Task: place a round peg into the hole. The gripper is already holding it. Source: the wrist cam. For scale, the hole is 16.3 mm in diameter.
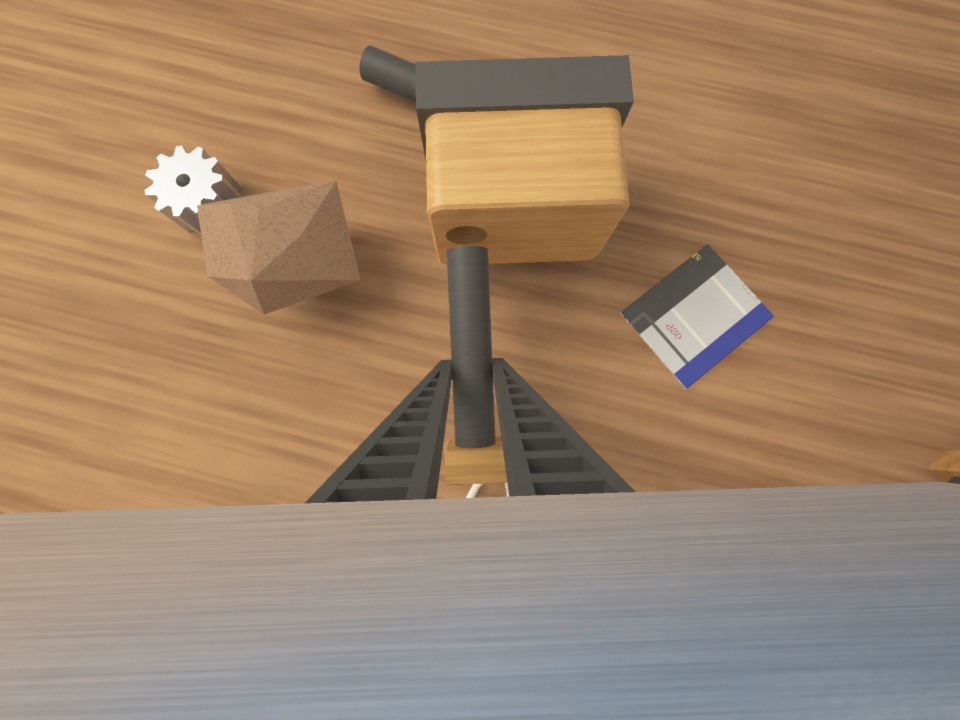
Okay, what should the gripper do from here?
Swing the round peg's tail end 12° toward the viewer, pivoting on its tip. Shift the round peg 1.0 mm away from the viewer. Then push it straight in.
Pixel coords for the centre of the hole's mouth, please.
(466, 235)
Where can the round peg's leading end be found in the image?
(467, 250)
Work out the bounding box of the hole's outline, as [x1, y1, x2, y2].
[445, 226, 487, 244]
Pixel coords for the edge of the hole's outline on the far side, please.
(466, 244)
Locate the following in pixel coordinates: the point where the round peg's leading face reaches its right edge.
(487, 249)
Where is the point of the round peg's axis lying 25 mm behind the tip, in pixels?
(469, 315)
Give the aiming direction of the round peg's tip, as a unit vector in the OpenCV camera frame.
[-0.04, -1.00, -0.04]
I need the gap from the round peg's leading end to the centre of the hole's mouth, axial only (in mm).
6.4
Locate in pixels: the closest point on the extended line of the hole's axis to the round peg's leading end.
(467, 251)
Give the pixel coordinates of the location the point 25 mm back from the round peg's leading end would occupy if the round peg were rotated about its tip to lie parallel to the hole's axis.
(469, 313)
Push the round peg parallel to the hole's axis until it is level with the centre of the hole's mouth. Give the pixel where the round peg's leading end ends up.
(466, 234)
